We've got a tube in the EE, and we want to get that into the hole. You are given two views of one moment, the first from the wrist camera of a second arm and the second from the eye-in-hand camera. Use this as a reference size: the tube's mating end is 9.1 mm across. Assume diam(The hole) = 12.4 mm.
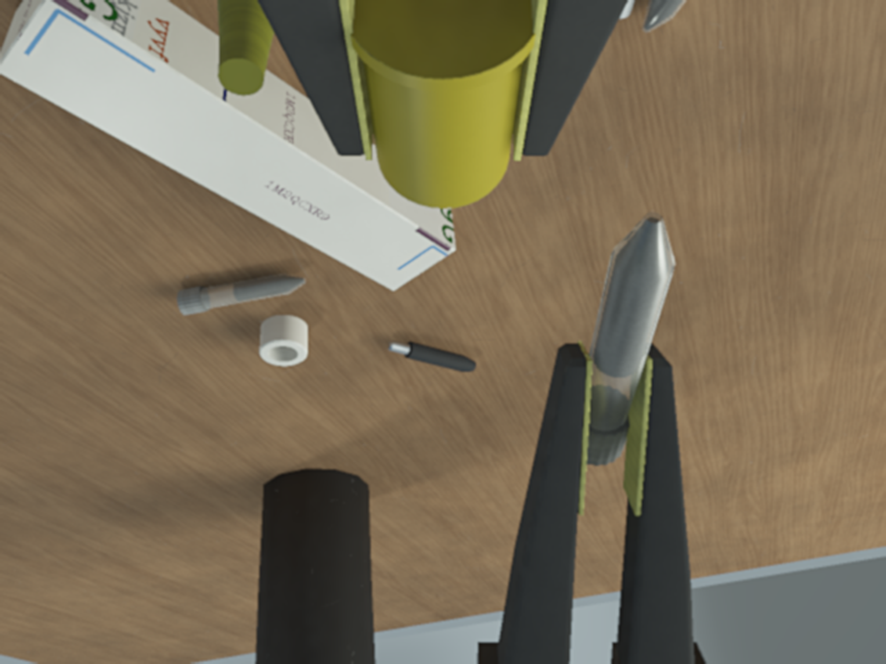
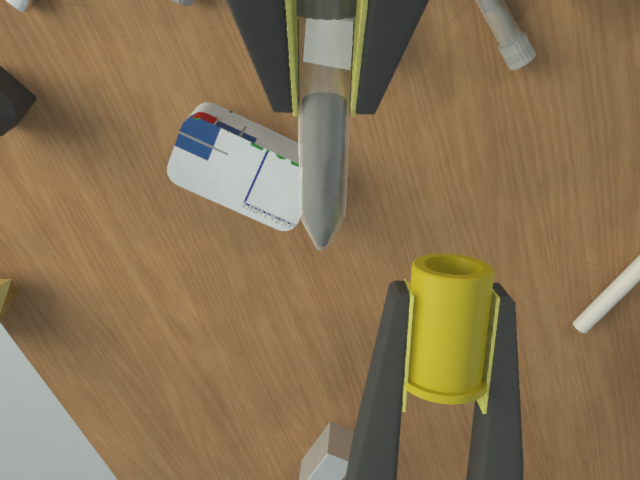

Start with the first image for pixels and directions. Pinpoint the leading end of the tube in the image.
[654, 217]

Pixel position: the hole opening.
[442, 151]

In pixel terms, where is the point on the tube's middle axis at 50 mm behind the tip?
[599, 419]

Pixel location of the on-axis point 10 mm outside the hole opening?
[442, 190]

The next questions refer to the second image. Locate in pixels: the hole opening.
[452, 265]

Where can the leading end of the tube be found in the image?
[321, 247]

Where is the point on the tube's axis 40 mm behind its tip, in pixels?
[325, 52]

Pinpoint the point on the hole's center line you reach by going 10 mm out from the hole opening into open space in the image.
[456, 221]

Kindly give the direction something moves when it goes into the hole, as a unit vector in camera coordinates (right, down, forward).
[-0.02, 0.96, 0.29]

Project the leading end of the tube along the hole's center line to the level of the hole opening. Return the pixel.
[321, 273]

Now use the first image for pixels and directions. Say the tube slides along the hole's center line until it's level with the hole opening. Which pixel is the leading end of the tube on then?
[664, 197]

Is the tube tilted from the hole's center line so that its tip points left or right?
Left

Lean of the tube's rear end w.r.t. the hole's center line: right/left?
Right

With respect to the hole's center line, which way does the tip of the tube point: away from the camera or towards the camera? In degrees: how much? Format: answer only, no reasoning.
Away, 18.8°

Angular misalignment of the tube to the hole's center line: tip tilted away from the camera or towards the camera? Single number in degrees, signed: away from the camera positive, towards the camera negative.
+18.8

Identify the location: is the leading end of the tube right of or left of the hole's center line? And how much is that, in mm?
Right, 29.6 mm

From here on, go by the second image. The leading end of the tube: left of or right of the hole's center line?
Left

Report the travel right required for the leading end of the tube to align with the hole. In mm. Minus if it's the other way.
+27.7
